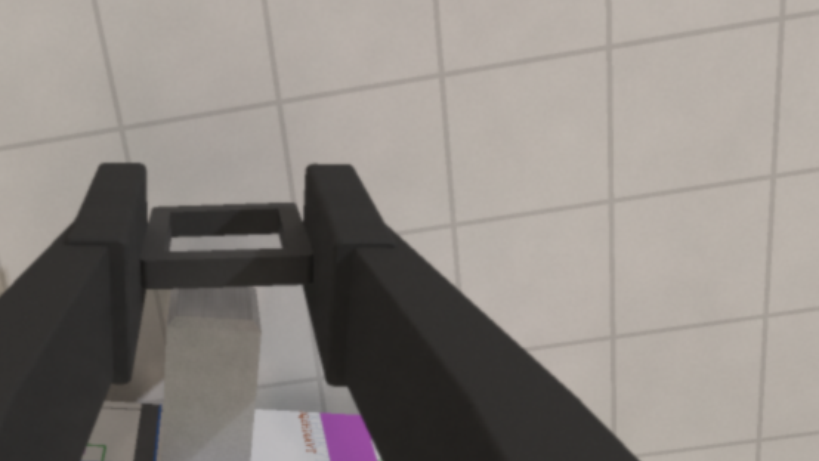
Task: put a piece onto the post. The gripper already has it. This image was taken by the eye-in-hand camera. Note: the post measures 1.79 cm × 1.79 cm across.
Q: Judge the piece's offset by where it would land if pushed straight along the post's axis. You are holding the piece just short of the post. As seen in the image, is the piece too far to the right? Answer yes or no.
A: Yes
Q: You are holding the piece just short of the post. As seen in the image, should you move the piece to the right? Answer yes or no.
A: No
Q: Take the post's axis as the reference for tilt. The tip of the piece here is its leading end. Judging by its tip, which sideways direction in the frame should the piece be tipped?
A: Left
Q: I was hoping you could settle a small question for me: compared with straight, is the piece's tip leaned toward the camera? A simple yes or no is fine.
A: Yes
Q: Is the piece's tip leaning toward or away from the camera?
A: It's leaning toward the camera.
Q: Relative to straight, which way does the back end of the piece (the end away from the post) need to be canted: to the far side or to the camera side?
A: Camera side
